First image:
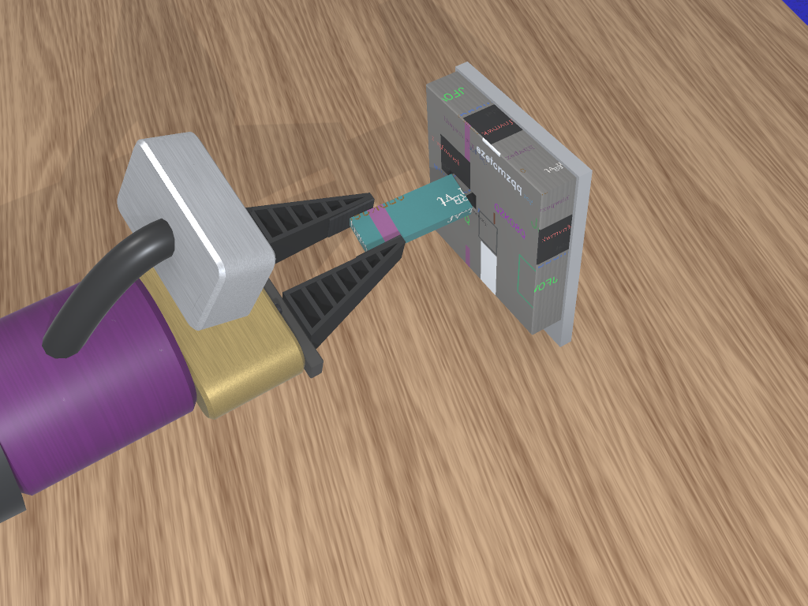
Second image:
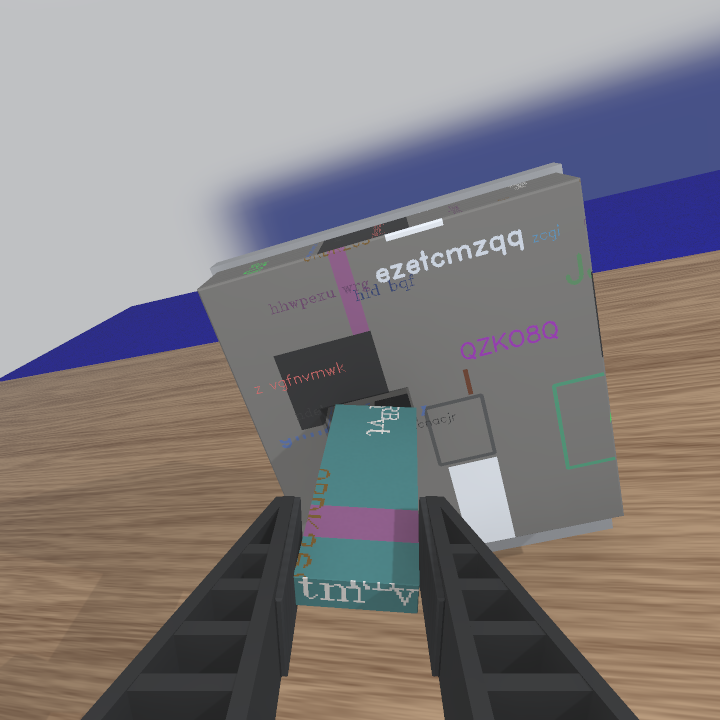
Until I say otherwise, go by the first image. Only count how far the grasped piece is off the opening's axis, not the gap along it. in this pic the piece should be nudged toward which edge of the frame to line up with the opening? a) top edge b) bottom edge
a
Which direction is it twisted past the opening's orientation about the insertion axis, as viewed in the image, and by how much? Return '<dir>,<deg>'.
clockwise,16
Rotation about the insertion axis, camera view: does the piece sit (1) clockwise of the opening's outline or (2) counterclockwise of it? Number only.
1
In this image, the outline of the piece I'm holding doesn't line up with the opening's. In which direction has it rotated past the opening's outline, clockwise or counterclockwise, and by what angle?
Clockwise, 16°.
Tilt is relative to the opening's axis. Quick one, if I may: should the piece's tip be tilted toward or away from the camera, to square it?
Away
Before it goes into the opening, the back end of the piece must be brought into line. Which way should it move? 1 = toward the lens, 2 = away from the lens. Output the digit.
1
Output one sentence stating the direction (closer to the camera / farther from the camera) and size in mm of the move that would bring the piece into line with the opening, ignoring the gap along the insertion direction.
Move it 1.4 mm farther from the camera.
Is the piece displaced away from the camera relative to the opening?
No
